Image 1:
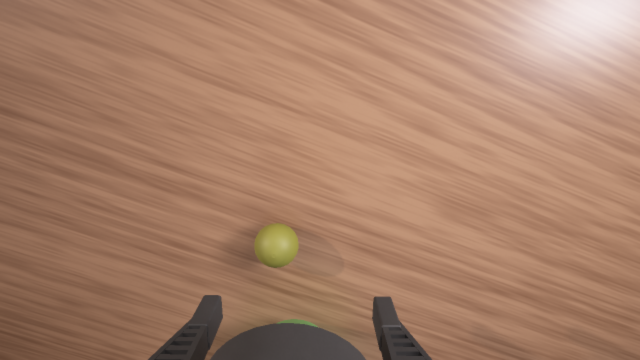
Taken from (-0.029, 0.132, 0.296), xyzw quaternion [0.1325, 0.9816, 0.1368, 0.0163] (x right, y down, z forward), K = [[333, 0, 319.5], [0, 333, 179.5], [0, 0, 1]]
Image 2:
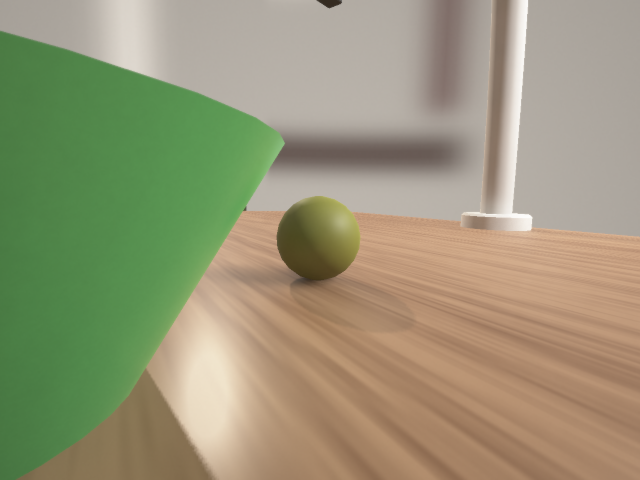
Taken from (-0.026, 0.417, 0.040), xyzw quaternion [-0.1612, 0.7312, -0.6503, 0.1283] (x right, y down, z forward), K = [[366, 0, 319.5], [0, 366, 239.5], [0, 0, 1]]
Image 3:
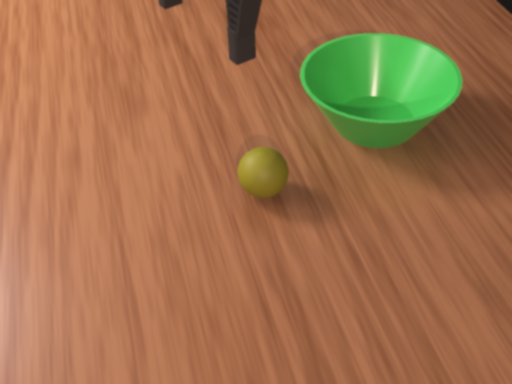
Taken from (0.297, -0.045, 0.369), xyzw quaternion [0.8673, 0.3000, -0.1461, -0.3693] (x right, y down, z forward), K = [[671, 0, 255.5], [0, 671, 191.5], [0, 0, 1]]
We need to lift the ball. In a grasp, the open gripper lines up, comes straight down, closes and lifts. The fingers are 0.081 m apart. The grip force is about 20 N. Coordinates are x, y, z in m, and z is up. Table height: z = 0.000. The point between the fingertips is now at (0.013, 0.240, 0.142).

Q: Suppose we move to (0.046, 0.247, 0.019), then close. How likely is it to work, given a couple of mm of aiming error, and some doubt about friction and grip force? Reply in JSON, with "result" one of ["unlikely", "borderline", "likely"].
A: {"result": "likely"}
